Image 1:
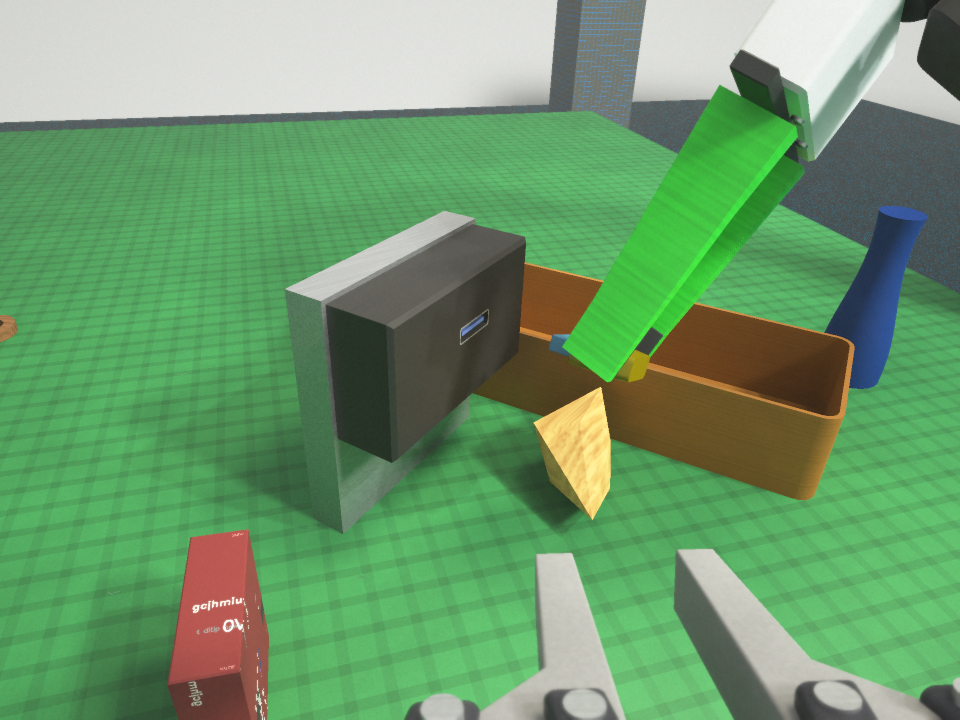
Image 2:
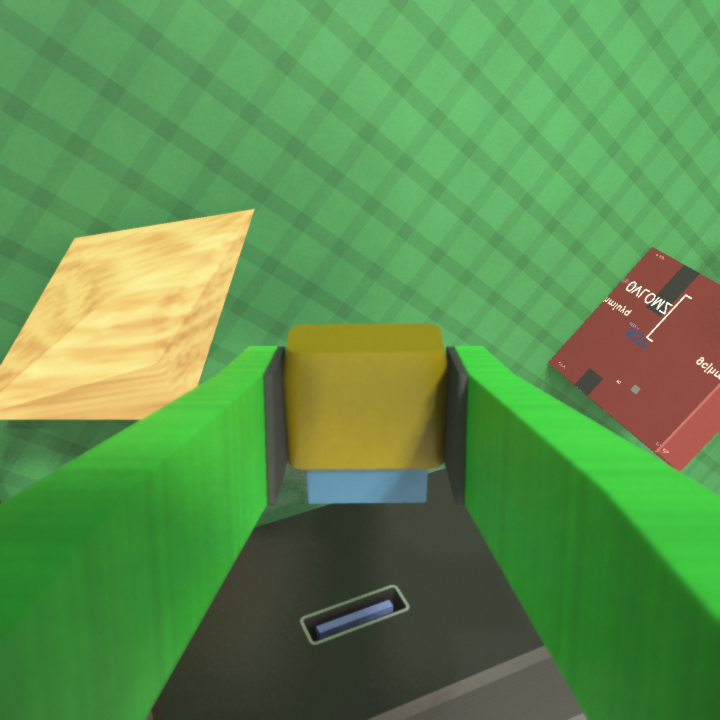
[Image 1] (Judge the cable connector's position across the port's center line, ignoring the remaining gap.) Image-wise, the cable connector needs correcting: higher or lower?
Lower

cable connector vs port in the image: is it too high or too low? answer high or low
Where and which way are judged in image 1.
high

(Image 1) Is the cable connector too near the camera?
Yes

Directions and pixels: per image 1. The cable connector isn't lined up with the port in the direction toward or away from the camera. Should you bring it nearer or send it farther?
Farther

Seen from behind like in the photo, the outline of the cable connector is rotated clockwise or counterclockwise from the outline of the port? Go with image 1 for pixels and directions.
clockwise

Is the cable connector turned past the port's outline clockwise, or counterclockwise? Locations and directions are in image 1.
clockwise

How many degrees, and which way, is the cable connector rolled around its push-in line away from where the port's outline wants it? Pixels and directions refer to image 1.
25° clockwise.
